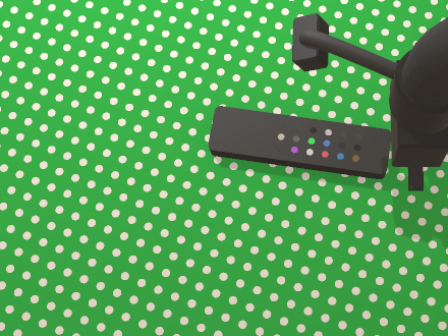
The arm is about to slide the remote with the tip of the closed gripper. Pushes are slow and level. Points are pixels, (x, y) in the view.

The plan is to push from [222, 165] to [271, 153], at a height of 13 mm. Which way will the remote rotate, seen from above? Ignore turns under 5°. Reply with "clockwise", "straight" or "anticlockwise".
clockwise
